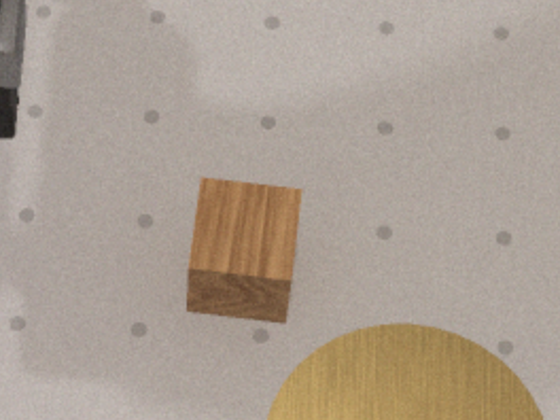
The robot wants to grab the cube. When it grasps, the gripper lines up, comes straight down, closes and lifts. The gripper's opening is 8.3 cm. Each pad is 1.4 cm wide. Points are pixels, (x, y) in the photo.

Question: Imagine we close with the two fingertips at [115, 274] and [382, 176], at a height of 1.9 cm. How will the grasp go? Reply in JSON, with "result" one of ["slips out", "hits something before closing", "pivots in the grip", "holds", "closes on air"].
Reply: {"result": "holds"}
